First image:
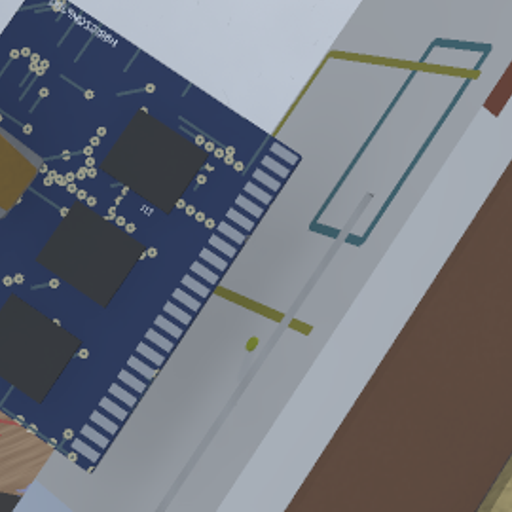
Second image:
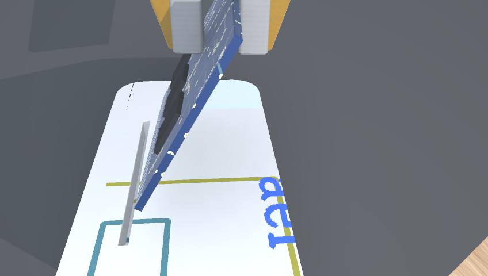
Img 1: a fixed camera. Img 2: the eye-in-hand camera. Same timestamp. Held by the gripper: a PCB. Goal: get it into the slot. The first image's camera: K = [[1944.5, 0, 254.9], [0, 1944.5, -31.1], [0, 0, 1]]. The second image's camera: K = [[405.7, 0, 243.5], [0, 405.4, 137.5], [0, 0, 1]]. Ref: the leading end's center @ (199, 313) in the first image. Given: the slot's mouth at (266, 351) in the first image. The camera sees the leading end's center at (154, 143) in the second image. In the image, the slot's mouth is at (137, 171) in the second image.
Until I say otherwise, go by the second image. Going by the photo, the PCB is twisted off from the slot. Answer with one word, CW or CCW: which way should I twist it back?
CCW
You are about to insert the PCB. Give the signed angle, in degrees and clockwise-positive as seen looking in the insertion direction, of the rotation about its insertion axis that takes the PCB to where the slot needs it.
-3°
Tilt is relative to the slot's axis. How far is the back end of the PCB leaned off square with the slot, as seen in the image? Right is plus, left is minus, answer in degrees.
28°
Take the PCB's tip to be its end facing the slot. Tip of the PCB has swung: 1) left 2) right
1
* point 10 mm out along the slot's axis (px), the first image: (207, 307)
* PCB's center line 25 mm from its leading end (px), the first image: (36, 201)
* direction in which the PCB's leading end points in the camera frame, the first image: [0.83, 0.54, -0.13]
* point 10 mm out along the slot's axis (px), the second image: (131, 140)
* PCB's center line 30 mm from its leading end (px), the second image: (210, 42)
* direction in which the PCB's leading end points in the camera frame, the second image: [-0.50, 0.73, 0.47]
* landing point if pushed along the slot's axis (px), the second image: (157, 168)
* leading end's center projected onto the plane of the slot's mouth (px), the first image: (245, 348)
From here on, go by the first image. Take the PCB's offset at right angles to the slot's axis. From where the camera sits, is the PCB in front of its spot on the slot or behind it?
behind
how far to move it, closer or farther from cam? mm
closer, 5.0 mm
